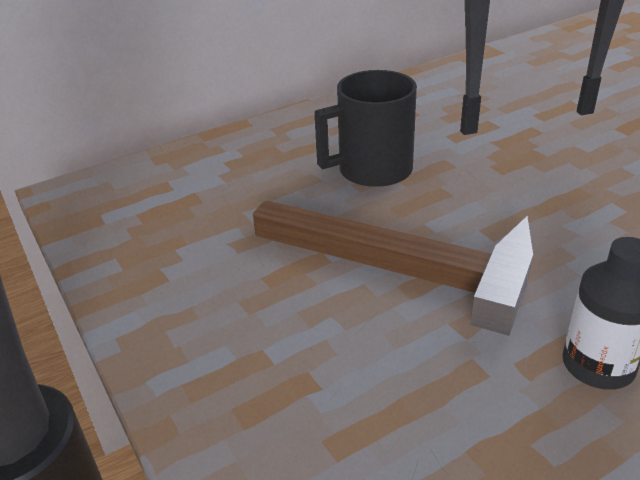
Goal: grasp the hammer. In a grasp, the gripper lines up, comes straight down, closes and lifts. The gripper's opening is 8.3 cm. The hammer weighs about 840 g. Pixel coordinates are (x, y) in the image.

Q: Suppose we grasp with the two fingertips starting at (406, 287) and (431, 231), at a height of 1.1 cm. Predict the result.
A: It swings in the fingers, since they grip too far from its center of mass.
